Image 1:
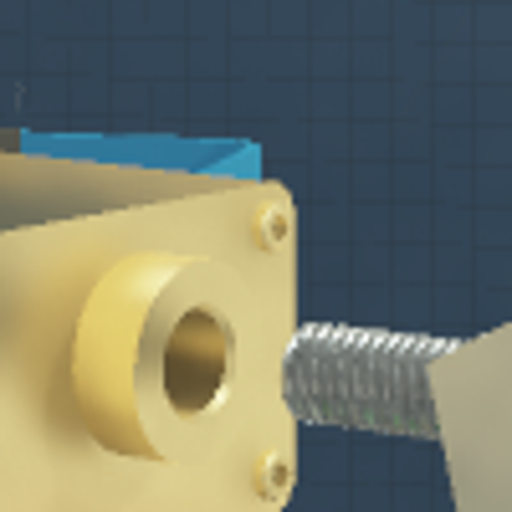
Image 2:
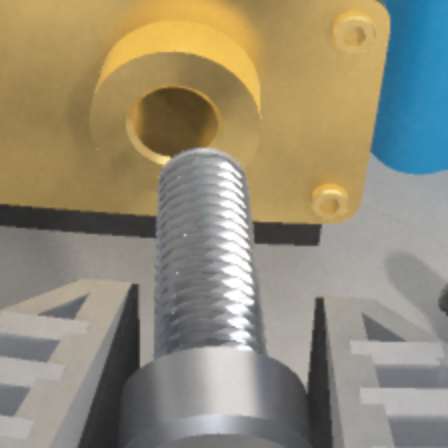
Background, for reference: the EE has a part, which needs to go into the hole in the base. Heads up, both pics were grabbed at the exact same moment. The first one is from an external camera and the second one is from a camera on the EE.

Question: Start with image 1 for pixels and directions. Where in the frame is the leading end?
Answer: [305, 371]
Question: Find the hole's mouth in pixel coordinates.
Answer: [200, 363]
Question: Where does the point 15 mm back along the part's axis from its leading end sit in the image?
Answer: [414, 385]
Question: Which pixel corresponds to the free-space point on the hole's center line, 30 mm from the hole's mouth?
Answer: [406, 395]
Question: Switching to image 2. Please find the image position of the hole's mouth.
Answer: [174, 126]
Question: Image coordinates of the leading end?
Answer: [202, 181]
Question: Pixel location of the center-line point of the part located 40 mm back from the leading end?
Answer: [214, 430]
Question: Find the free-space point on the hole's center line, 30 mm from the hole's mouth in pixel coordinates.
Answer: [157, 271]
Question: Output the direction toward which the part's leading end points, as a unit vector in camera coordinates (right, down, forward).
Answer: [-0.10, -0.45, 0.89]
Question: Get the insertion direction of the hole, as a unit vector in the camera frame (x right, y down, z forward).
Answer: [-0.04, -0.45, 0.89]
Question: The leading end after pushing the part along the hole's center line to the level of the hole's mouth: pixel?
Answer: [206, 129]
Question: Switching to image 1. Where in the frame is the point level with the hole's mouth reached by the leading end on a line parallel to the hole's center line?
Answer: [223, 358]
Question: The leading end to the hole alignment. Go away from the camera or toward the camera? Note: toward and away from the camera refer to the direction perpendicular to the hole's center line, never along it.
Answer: Toward
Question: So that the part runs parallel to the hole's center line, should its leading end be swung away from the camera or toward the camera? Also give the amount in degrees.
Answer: Away, 3 degrees
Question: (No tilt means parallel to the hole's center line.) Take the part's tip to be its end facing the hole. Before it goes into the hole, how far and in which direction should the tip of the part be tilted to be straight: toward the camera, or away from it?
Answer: 3° away from the camera
